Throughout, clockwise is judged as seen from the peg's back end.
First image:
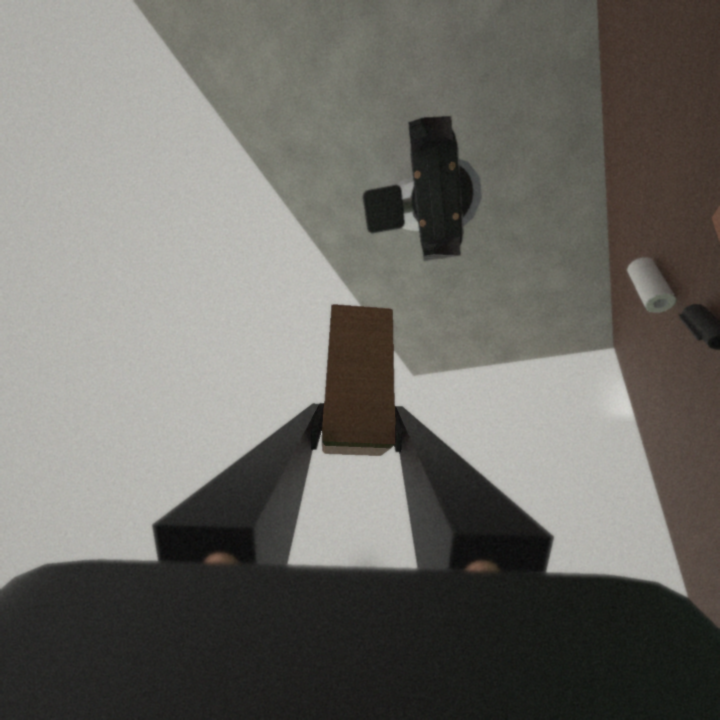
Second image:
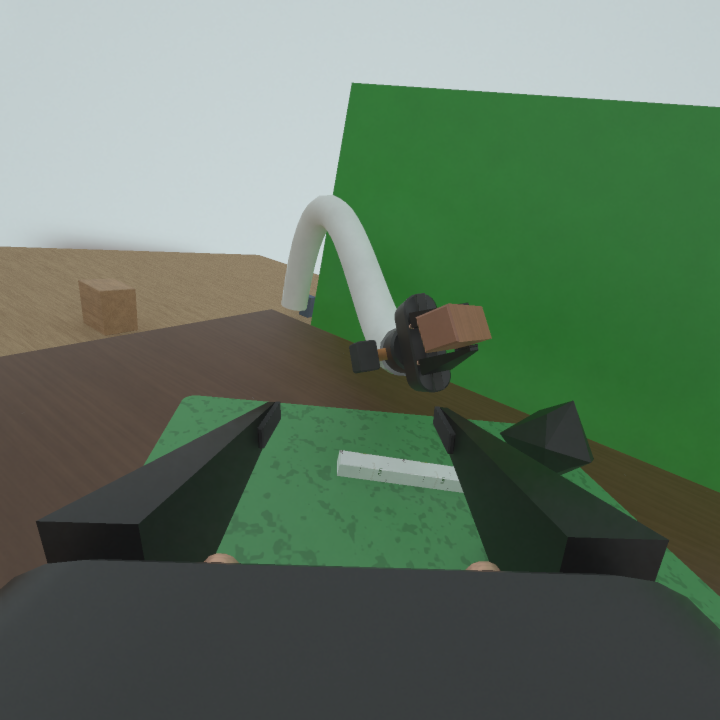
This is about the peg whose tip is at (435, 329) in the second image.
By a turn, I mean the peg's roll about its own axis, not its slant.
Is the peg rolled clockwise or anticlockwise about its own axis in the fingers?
Clockwise
